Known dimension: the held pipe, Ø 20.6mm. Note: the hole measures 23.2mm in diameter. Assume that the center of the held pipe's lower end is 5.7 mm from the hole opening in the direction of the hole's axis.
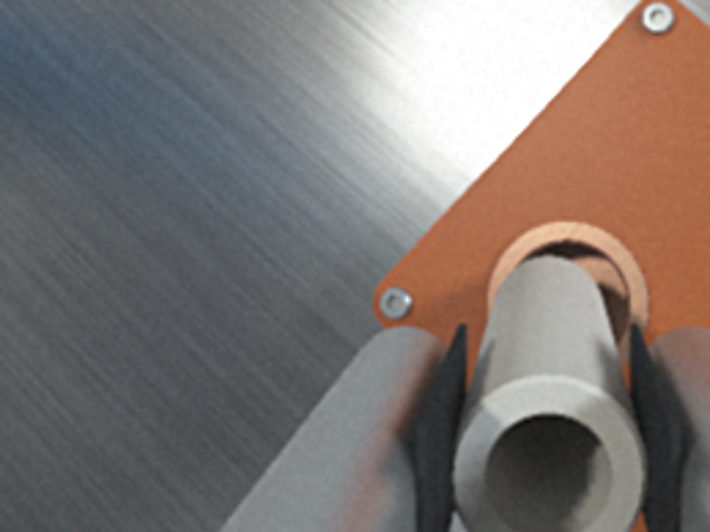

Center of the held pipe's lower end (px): (548, 311)
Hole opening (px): (566, 304)
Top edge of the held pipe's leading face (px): (548, 256)
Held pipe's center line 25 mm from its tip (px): (548, 346)
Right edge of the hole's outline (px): (626, 304)
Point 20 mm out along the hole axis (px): (545, 310)
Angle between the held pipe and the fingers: 0°
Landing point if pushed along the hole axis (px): (554, 310)
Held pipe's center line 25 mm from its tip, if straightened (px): (517, 321)

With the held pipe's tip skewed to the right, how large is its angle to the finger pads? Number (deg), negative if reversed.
0

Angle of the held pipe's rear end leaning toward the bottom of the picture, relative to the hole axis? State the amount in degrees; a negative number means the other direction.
9

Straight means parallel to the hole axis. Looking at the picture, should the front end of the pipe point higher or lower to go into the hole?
lower

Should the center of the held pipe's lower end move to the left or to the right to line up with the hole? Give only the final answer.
Right

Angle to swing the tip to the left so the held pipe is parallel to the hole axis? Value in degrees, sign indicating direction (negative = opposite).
-11

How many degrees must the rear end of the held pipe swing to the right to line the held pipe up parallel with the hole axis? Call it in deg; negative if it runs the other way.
-11

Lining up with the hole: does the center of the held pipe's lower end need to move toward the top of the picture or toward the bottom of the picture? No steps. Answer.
Up
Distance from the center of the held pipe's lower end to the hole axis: 2.7 mm
